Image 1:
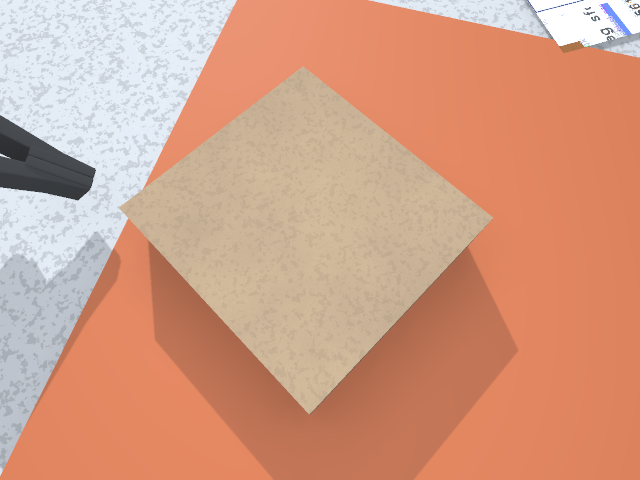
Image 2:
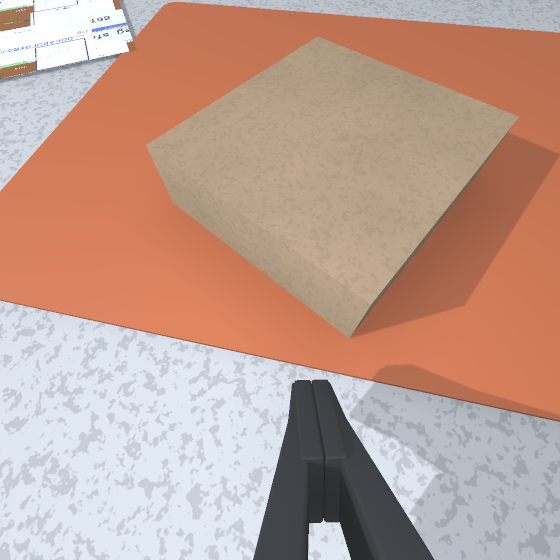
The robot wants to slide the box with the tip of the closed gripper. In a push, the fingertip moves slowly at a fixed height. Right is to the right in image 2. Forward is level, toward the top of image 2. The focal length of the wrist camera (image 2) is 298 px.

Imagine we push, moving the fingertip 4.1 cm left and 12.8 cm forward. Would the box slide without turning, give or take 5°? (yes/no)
no

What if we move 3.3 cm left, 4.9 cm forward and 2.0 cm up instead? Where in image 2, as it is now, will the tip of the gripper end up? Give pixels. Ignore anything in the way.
(224, 264)
